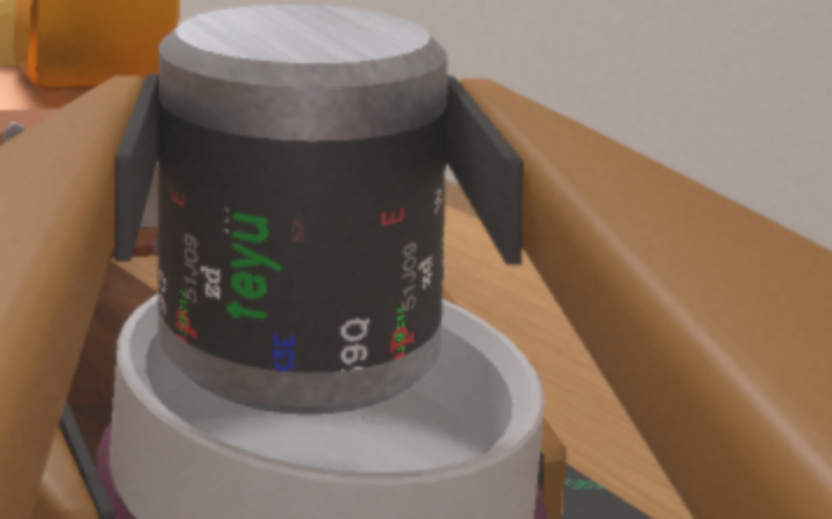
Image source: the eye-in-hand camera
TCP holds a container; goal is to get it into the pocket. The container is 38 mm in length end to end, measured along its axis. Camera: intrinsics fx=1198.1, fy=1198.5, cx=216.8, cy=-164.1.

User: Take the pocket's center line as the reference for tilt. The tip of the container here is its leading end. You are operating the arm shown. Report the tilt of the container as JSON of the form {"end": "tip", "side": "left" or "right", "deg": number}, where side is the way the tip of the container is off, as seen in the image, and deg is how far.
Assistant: {"end": "tip", "side": "right", "deg": 3.9}

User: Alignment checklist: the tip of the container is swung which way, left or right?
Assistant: right

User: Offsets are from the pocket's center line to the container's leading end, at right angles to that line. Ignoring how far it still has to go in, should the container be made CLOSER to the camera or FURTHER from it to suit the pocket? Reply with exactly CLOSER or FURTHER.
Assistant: FURTHER

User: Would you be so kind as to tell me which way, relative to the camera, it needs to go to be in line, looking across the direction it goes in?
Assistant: Away from the camera

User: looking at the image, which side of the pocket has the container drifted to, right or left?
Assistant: left

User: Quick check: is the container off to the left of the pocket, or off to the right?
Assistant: It's off to the left.

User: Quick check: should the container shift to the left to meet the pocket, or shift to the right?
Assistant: It should shift to the right.
